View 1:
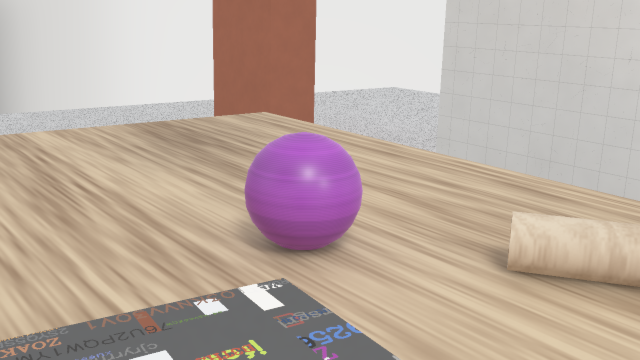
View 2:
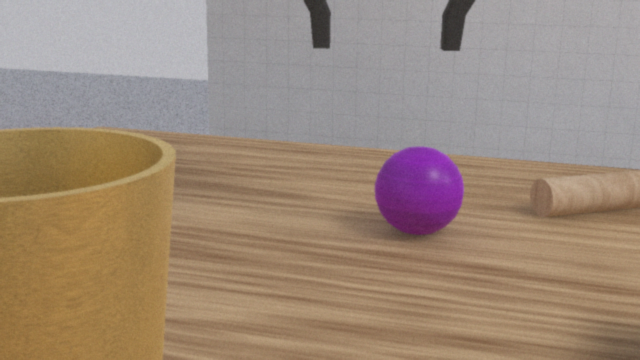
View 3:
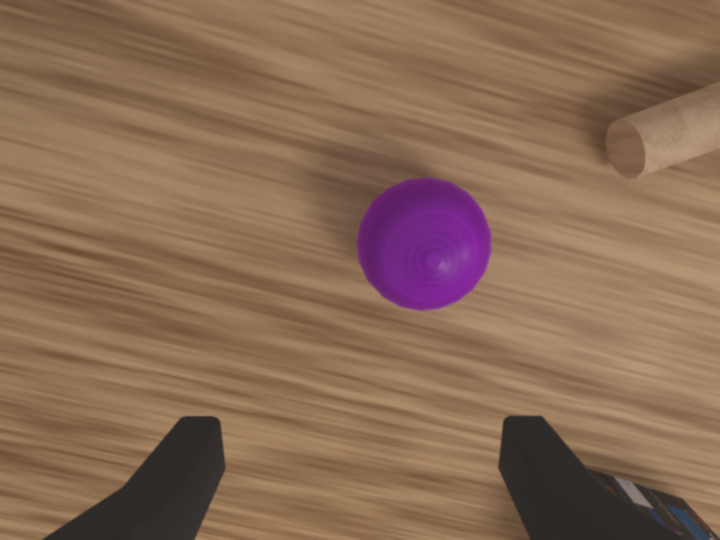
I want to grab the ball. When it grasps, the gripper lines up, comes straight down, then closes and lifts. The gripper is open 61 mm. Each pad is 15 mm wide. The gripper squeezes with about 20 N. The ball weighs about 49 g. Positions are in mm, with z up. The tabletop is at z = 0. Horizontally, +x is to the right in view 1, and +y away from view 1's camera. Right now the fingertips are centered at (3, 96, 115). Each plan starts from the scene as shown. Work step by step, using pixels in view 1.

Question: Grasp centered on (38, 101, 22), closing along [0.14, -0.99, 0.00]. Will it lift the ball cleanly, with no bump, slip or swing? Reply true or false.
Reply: Open fingertips: (294, 184) and (309, 221)
Their height above the table: 22 mm
Way in: clear.
The fingers overlap it by 32 mm from their tips.
Width at the pads: 53 mm
Once gripped, the pads press on it head-on.
Weight: about 49 g
Center of mass: (303, 191), 1 mm horizontally from the middle of where it's gripped
The pads can hold that.
Answer: true

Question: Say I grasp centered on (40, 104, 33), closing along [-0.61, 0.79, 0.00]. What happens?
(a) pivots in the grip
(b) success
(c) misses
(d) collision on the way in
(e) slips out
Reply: Open fingertips: (270, 164) and (349, 192)
Their height above the table: 33 mm
Way in: clear.
The fingers overlap it by 21 mm from their tips.
Width at the pads: 51 mm
Once gripped, the pads press on it about 10° from head-on.
Weight: about 49 g
Center of mass: (303, 191), 3 mm horizontally from the middle of where it's gripped
The pads can hold that.
Answer: b

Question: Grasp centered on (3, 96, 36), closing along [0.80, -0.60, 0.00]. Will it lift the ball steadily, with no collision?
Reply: Open fingertips: (178, 162) and (275, 184)
Their height above the table: 36 mm
Way in: a finger hits the ball at (289, 161).
Answer: No.

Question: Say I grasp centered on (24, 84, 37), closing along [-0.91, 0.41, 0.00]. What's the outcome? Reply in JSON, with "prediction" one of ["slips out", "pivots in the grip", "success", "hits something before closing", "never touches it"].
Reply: Open fingertips: (208, 170) and (333, 187)
Their height above the table: 37 mm
Way in: clear.
The fingers overlap it by 13 mm from their tips.
They meet a corner or a slope.
That's too steep for friction to hold.
Answer: {"prediction": "slips out"}

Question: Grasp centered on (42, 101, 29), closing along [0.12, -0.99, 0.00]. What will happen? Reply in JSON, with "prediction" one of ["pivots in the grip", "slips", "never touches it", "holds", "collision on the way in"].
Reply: Open fingertips: (303, 171) and (317, 206)
Their height above the table: 29 mm
Way in: clear.
The fingers overlap it by 25 mm from their tips.
Width at the pads: 53 mm
Once gripped, the pads press on it about 10° from head-on.
Weight: about 49 g
Center of mass: (303, 191), 3 mm horizontally from the middle of where it's gripped
The pads can hold that.
Answer: {"prediction": "holds"}
